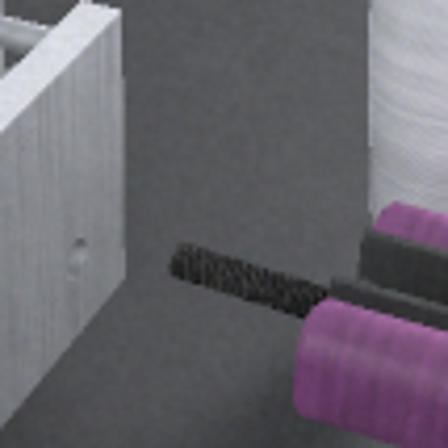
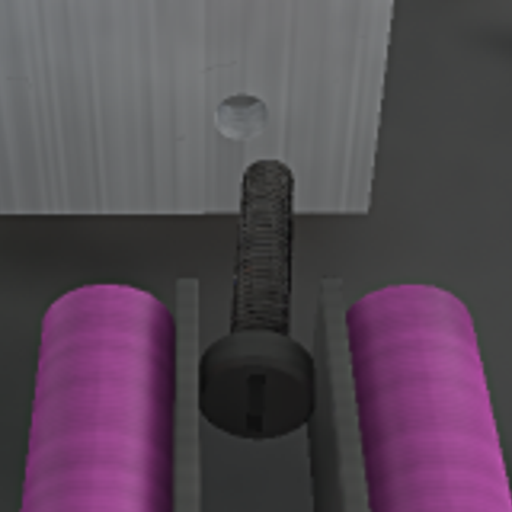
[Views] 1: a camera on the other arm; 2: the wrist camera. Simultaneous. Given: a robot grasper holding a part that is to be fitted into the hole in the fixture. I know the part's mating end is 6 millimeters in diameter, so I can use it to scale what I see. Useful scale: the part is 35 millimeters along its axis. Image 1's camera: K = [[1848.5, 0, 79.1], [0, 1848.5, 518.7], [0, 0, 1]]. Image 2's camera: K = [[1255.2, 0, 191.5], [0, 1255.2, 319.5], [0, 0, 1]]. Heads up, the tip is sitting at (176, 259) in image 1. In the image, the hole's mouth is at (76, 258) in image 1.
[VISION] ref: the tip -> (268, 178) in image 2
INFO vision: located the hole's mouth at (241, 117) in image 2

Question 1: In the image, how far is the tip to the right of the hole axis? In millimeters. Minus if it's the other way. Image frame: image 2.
2.8
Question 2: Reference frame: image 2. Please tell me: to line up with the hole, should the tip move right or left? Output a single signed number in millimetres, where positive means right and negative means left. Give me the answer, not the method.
-2.8
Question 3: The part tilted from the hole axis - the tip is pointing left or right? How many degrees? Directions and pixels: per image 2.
4 deg right
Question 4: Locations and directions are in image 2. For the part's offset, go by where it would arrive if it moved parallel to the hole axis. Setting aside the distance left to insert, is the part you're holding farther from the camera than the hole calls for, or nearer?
Nearer
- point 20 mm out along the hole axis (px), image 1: (186, 291)
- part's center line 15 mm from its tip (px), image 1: (259, 285)
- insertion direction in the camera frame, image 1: [-0.88, -0.31, 0.35]
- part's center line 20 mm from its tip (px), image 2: (261, 294)
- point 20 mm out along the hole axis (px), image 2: (246, 220)
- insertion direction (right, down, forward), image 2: [0.00, -0.71, 0.71]
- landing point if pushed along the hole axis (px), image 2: (262, 92)
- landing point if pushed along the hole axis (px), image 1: (82, 231)
